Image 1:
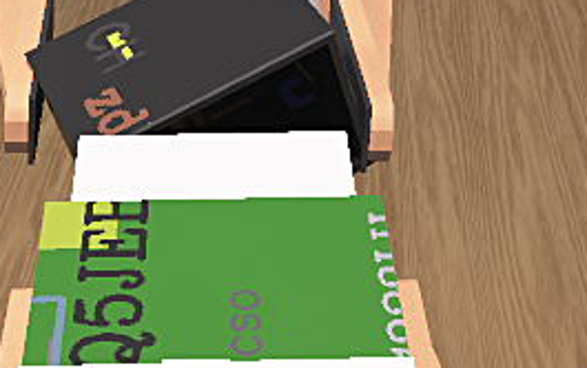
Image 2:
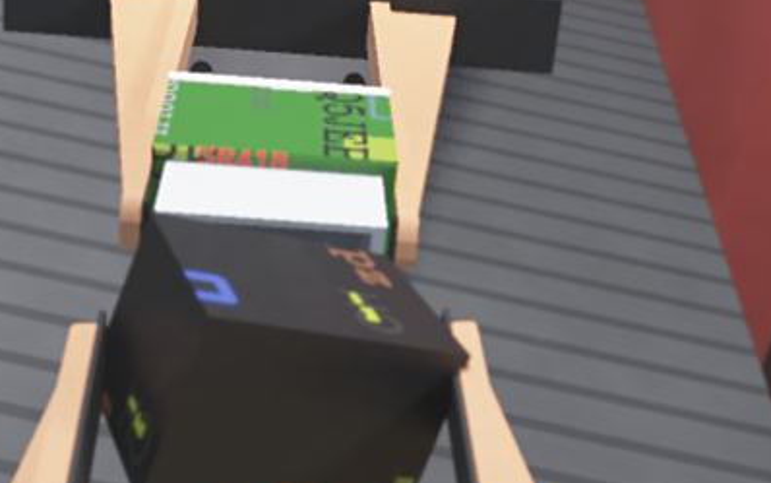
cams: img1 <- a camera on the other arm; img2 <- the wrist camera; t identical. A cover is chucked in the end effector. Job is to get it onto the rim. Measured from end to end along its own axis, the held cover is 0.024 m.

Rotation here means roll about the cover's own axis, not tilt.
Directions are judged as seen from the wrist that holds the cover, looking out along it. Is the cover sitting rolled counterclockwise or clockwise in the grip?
Clockwise
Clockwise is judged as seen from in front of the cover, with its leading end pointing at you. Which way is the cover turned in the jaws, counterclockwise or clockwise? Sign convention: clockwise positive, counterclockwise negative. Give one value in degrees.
-21
